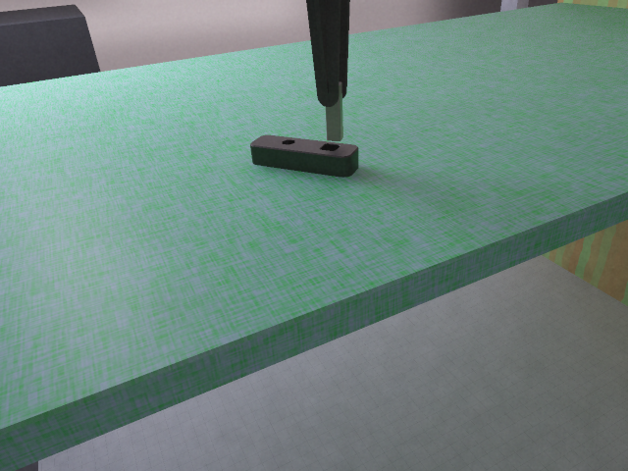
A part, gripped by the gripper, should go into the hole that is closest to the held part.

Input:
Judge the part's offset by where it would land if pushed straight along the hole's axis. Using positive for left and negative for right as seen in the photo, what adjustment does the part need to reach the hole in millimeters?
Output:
+5.4 mm

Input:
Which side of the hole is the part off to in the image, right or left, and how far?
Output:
Right, 5.4 mm

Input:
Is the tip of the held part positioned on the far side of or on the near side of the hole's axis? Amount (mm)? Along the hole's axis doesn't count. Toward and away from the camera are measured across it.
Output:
Unclear from this view: somewhere between 0.0 mm and 12.0 mm to the far side. I'd look again from closer, or from another side.

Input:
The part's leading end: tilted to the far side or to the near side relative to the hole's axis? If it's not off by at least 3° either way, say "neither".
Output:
neither

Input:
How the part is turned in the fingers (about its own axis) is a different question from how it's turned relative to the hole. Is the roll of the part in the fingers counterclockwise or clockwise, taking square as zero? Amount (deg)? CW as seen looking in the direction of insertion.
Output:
Can't tell exactly from this view: probably between 11° clockwise and 21° counterclockwise. I'd look again from closer, or from another side.

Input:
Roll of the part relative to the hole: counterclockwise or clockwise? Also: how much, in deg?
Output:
Can't tell exactly from this view: probably between 1° clockwise and 31° counterclockwise. I'd look again from closer, or from another side.

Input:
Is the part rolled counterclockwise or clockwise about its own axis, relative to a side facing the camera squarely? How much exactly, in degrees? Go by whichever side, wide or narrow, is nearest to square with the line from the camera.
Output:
Can't tell exactly from this view: probably between 37° clockwise and 4° clockwise. I'd look again from closer, or from another side.

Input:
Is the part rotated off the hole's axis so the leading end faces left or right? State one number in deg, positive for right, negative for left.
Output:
0
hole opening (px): (329, 147)
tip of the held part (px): (335, 138)
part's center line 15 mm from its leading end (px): (334, 123)
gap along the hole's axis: 7.5 mm
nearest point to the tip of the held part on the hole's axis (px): (329, 139)
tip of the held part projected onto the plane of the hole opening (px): (335, 145)
